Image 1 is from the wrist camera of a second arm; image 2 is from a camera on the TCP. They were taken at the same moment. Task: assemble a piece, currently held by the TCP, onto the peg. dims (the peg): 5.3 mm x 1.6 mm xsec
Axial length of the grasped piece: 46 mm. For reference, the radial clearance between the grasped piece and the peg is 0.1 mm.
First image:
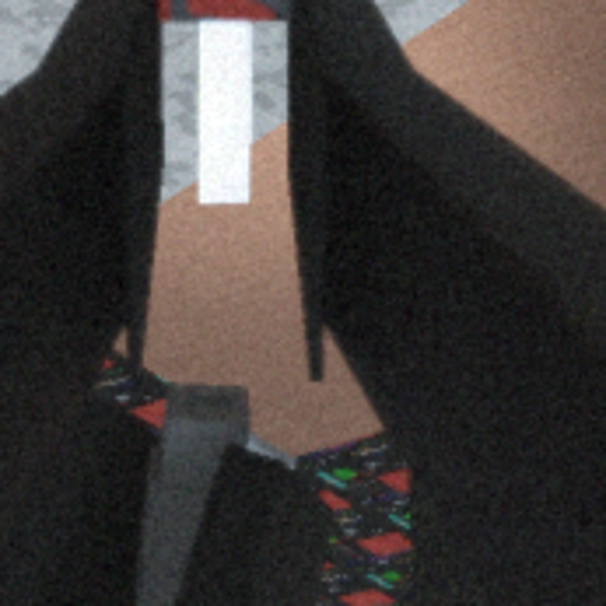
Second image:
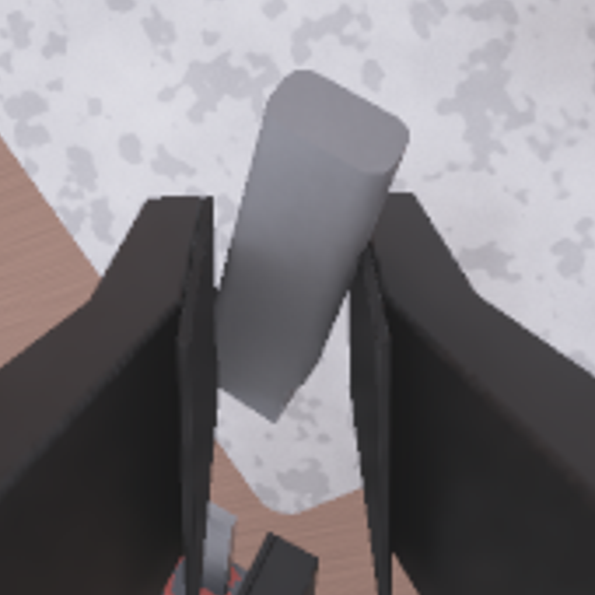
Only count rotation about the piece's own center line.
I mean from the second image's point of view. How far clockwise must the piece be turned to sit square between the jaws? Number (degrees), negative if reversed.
-31

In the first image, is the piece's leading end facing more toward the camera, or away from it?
toward

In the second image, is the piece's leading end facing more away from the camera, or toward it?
away

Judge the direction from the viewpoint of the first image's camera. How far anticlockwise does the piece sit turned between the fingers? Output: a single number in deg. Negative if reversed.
+31

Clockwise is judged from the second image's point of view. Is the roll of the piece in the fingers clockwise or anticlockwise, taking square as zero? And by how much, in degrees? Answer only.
clockwise, 31 deg

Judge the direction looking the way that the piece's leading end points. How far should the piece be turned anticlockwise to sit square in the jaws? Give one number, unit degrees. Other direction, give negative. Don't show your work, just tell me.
+31
